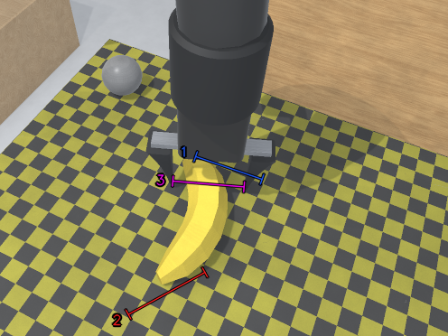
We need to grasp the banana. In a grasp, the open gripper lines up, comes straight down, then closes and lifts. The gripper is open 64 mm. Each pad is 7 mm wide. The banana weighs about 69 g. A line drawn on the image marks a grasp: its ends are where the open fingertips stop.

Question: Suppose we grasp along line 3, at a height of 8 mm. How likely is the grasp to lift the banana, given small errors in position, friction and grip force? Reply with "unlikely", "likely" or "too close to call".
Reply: likely
